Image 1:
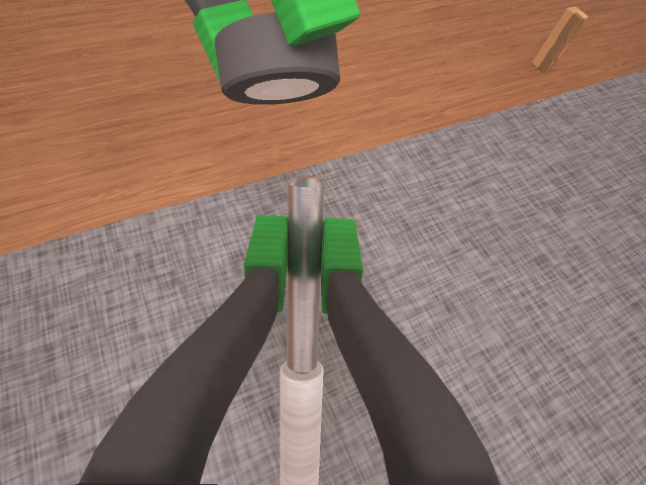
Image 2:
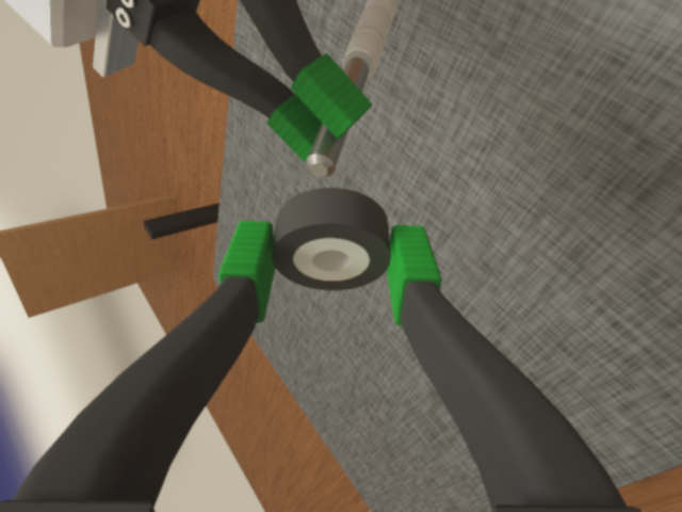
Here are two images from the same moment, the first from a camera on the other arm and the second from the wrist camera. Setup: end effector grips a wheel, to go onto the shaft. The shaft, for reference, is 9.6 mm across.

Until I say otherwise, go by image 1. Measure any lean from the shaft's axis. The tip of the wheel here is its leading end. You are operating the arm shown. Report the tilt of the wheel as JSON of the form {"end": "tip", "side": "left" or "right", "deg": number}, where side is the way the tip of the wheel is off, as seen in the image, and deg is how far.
{"end": "tip", "side": "right", "deg": 8}

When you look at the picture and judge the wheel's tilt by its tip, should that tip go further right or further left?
The tip should go further left.

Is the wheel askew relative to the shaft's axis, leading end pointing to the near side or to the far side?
near side

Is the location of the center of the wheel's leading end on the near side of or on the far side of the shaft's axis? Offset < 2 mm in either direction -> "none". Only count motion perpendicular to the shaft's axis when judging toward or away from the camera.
far side

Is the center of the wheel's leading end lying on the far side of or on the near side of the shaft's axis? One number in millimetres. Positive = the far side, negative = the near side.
+7.5

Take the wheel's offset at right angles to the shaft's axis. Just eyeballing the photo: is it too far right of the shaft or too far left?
It's too far left.

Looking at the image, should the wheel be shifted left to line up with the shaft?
No
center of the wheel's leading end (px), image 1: [282, 90]
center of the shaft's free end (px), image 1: [306, 176]
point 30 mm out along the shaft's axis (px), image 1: [309, 50]
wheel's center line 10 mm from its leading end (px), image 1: [277, 50]
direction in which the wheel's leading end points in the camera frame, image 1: [0.11, 0.98, 0.14]
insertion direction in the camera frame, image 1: [-0.04, 0.95, 0.31]
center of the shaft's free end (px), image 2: [318, 170]
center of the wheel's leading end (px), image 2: [332, 224]
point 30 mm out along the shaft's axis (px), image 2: [289, 246]
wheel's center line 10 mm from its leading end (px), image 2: [331, 254]
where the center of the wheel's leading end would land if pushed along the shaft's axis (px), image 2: [349, 171]
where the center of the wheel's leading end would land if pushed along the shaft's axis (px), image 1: [281, 172]
